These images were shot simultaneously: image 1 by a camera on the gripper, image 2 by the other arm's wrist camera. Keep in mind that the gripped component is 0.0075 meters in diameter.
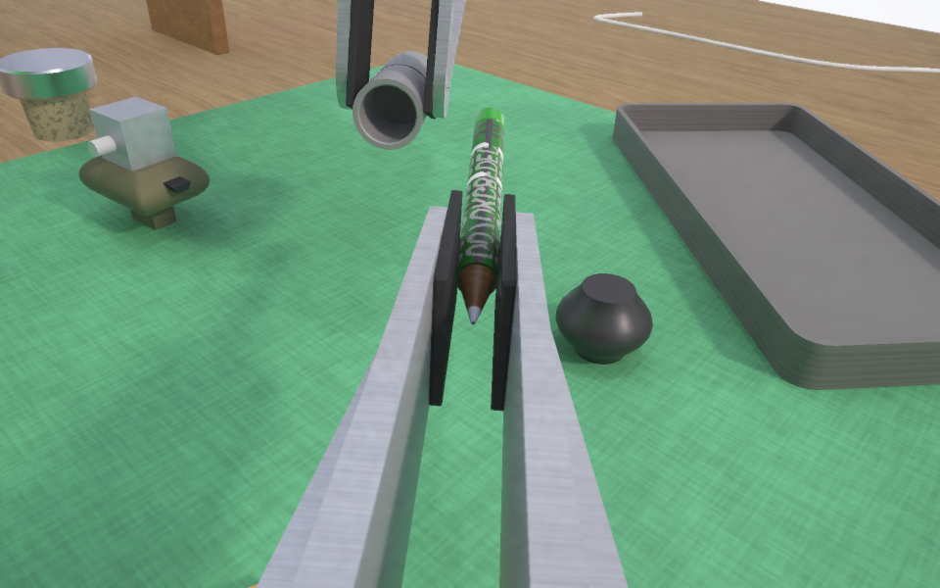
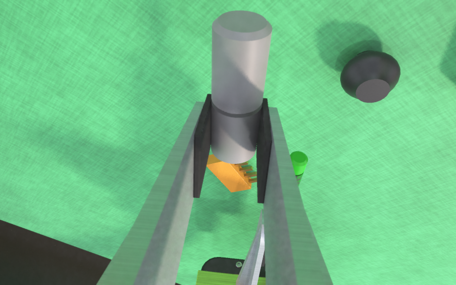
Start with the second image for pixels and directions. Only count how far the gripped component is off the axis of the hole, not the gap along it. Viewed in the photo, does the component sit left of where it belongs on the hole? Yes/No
No
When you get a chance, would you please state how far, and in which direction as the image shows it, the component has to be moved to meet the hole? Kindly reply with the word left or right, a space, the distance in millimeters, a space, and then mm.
left 26.7 mm
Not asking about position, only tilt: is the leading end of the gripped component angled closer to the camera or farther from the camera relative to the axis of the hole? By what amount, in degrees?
9° closer
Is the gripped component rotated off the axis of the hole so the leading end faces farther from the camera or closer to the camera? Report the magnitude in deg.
9° closer
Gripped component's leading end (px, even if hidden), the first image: x=490, y=120
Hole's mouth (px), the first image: x=387, y=115
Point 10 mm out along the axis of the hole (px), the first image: x=381, y=123
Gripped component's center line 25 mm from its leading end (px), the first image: x=486, y=161
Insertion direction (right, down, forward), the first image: [0.04, -0.44, 0.90]
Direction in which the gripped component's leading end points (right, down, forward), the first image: [0.05, -0.57, 0.82]
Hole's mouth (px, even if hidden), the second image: x=233, y=147
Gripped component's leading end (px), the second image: x=299, y=157
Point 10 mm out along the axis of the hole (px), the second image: x=232, y=163
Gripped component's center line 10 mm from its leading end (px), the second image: x=294, y=170
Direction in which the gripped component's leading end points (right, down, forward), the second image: [0.03, -0.60, -0.80]
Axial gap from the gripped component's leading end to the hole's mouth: 1.2 mm
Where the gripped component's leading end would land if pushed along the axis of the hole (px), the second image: x=299, y=155
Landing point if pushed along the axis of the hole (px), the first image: x=490, y=118
